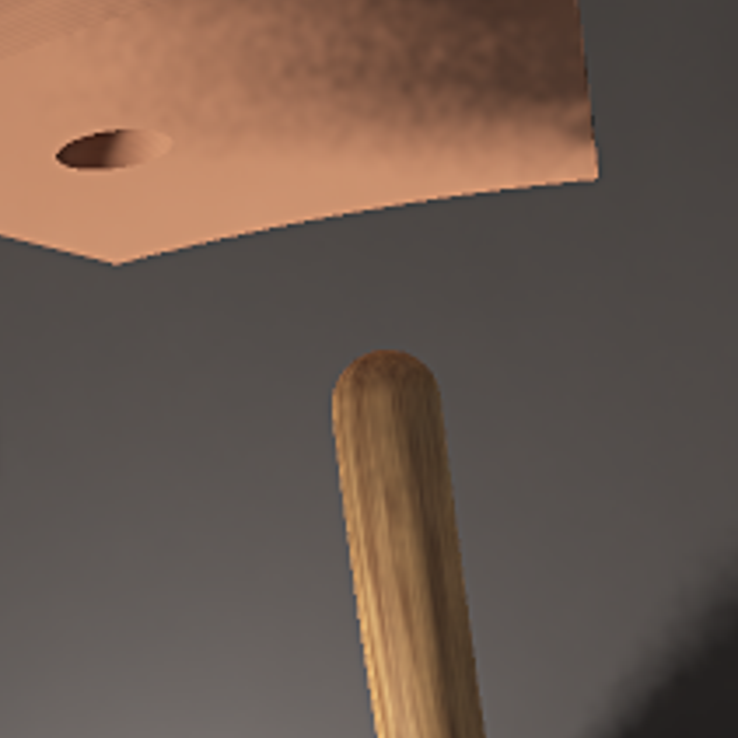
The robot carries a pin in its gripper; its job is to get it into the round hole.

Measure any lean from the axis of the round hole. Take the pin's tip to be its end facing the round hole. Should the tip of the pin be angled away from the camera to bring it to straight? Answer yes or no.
no
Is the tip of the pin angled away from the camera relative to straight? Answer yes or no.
yes
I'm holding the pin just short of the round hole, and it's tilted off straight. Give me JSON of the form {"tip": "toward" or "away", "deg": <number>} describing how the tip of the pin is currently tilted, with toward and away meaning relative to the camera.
{"tip": "away", "deg": 5}
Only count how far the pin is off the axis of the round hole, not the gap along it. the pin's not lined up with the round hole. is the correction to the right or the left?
to the left
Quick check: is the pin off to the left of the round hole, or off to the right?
It's off to the right.
